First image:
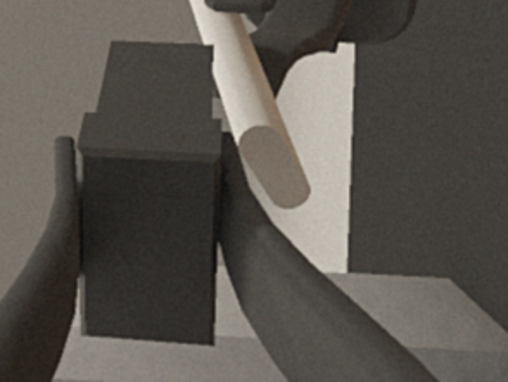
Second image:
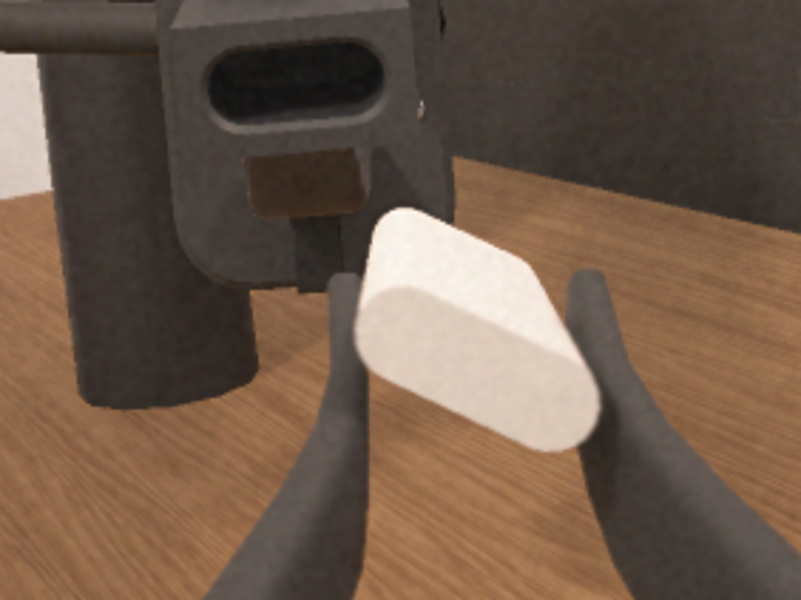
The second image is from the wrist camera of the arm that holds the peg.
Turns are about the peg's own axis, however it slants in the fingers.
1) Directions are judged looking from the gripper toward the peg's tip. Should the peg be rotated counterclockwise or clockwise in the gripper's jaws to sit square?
Counterclockwise
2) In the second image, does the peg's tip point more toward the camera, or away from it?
Away
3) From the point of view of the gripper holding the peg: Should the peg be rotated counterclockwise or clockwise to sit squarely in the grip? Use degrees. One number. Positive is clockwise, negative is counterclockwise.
-25.9
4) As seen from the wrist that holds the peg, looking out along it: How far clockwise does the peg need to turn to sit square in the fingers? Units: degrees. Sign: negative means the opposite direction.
-25.9
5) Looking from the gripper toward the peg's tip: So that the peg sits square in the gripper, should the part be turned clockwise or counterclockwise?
Counterclockwise
